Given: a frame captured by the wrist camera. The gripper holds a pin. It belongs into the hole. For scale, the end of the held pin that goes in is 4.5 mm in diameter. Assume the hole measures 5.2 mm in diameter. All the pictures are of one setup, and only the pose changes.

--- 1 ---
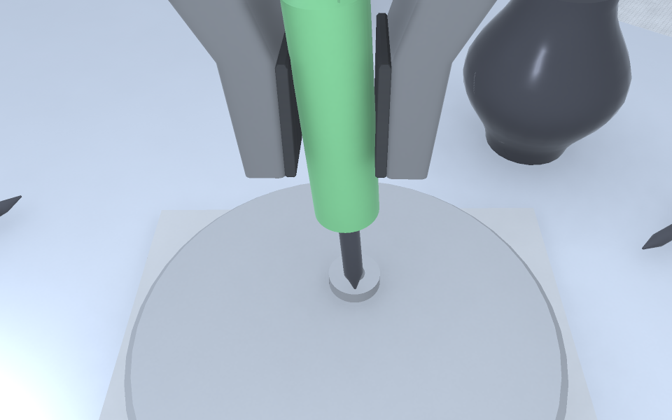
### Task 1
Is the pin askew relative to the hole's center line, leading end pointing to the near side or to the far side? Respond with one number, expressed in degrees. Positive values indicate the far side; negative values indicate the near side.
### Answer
-1.3

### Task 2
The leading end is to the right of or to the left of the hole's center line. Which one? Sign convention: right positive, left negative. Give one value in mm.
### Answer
0

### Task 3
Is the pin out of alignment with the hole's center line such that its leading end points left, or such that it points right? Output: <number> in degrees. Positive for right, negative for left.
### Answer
+3.5

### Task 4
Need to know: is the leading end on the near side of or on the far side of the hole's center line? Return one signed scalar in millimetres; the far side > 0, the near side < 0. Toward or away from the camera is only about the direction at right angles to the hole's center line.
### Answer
-5
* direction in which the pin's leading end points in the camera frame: [0.08, 0.69, 0.72]

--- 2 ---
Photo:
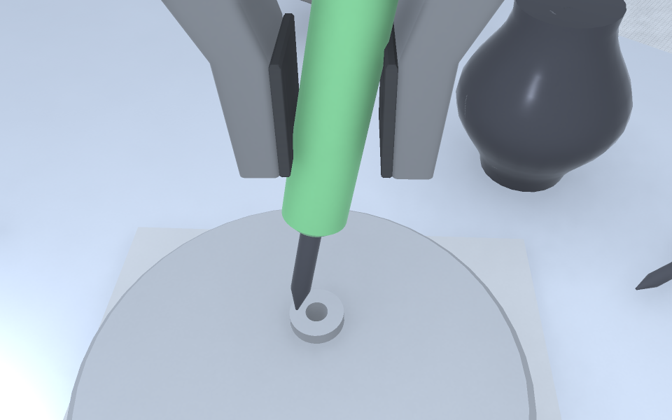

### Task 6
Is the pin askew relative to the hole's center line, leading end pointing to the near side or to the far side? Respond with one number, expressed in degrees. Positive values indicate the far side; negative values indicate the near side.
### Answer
-9.4

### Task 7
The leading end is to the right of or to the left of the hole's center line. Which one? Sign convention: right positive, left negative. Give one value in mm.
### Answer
-5

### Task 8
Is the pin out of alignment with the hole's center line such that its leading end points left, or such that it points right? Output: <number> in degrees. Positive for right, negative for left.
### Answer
-12.5
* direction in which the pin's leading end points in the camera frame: [-0.17, 0.79, 0.59]

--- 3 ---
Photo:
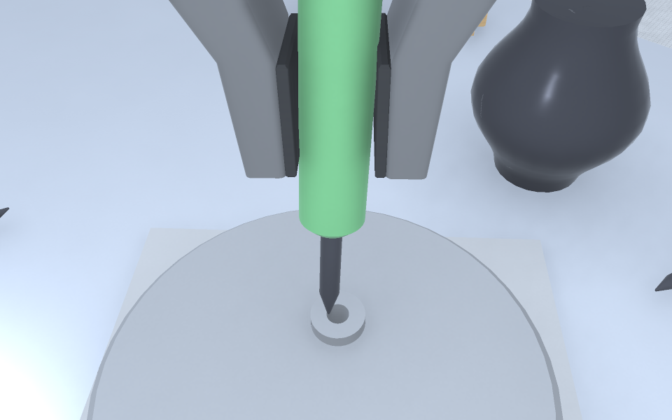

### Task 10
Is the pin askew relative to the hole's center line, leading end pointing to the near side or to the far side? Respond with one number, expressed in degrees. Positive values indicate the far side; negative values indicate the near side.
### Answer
-11.7

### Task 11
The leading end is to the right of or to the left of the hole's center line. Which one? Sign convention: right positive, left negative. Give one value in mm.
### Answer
-2

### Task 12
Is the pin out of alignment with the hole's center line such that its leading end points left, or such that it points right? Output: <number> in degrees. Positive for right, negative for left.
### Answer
-3.8

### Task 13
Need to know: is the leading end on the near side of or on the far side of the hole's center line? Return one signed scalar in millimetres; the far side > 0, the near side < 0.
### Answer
0
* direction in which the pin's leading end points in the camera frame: [-0.03, 0.81, 0.58]

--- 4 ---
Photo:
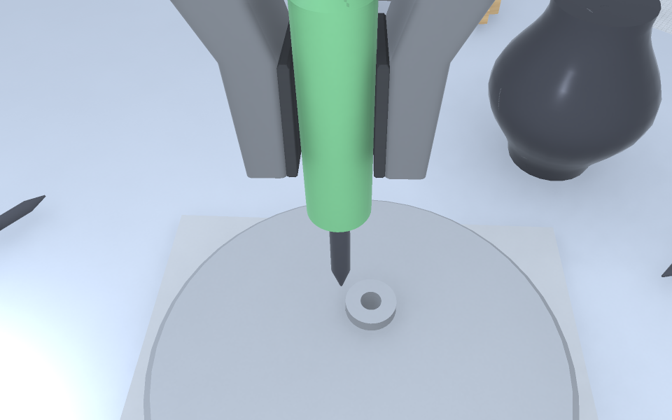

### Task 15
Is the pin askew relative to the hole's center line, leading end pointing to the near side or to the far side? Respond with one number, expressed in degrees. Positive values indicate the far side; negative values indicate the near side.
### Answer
-2.6

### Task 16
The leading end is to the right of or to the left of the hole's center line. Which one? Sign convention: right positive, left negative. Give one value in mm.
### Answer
-7

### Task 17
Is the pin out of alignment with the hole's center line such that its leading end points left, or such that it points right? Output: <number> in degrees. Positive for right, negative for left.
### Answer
+0.3

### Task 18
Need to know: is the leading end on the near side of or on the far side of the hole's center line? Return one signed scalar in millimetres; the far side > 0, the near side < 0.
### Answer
+1
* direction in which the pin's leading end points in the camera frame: [0.02, 0.67, 0.74]

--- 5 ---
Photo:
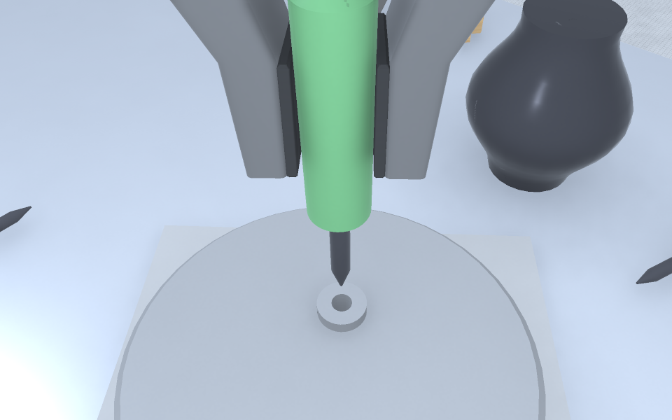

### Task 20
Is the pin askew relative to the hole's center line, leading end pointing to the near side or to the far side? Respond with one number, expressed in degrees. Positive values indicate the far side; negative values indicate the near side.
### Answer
0.0

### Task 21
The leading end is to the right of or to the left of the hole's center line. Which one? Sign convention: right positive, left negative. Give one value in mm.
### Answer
0

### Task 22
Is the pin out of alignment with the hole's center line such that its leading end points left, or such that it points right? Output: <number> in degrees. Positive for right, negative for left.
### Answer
0.0

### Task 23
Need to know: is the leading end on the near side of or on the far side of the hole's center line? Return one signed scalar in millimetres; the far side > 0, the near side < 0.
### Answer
0
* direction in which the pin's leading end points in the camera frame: [0.02, 0.67, 0.74]

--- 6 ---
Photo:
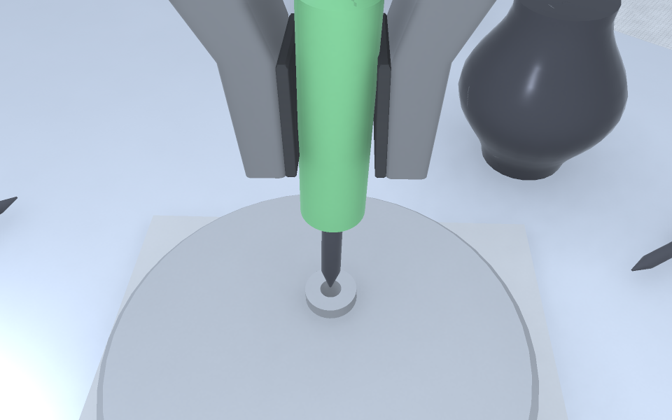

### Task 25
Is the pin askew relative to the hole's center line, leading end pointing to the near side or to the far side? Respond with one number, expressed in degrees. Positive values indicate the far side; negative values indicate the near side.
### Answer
-0.4

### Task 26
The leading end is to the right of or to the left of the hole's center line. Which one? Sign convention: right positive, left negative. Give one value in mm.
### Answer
0

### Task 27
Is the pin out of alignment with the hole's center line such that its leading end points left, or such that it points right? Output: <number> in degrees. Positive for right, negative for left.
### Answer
-2.8

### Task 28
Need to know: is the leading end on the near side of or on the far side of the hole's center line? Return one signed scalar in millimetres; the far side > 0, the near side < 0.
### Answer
-1
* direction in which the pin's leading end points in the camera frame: [-0.03, 0.68, 0.73]

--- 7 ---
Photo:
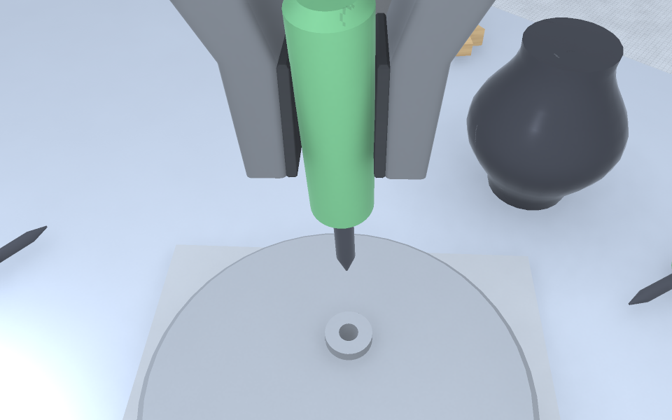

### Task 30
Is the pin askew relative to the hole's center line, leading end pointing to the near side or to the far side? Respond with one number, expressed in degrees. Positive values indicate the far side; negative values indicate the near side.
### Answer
+4.5

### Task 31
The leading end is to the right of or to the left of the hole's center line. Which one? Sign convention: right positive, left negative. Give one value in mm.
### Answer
0

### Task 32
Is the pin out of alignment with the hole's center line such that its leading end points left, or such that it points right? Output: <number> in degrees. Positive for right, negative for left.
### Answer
+1.4

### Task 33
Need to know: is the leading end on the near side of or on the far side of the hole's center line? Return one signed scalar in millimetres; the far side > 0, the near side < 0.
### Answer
+6
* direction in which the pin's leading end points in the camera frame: [0.05, 0.59, 0.81]

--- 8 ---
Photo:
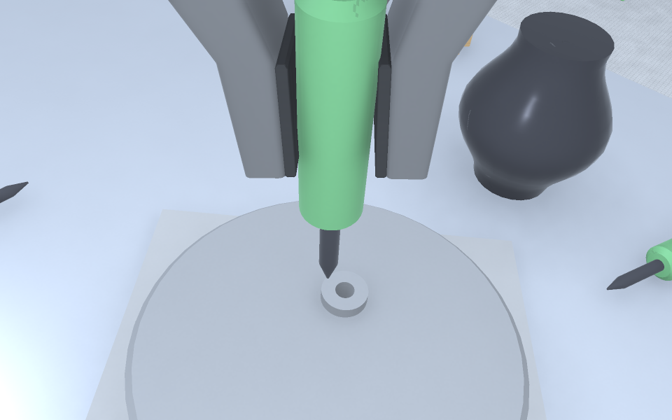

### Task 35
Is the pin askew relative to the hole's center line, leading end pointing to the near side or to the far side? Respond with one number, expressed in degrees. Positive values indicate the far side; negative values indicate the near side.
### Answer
+3.3

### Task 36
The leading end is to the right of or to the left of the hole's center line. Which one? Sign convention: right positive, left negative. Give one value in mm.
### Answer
-5

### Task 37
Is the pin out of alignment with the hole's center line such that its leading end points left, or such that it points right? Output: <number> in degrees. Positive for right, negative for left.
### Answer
+1.6

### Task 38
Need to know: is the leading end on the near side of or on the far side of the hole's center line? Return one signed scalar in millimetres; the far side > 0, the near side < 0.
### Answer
-6
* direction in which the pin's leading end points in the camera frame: [-0.04, 0.63, 0.77]
